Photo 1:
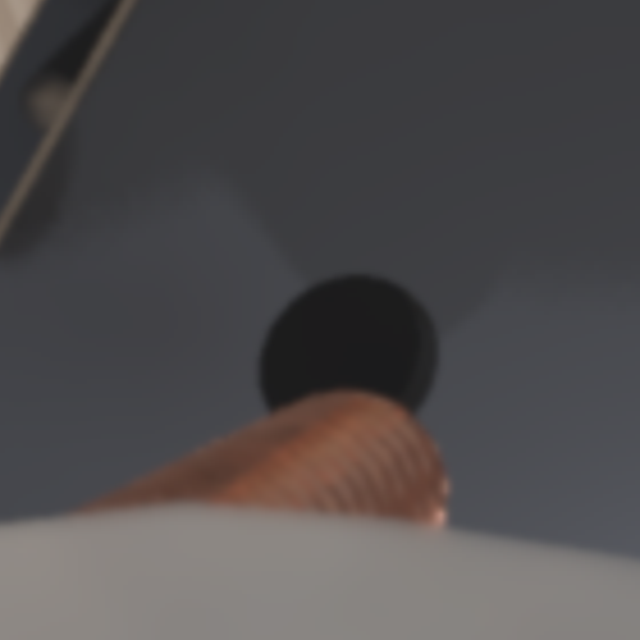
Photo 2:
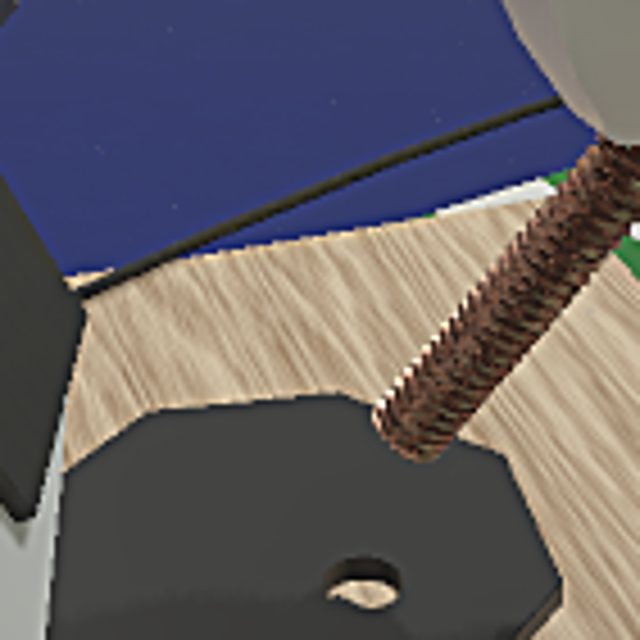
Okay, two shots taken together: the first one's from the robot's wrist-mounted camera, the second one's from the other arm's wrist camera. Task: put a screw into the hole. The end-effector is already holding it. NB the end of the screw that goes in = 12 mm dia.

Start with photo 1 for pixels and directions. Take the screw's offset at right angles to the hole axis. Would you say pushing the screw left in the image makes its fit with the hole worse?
Yes
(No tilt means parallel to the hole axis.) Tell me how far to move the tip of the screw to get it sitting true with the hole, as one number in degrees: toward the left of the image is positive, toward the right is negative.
33°
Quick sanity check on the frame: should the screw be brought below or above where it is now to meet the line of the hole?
Above
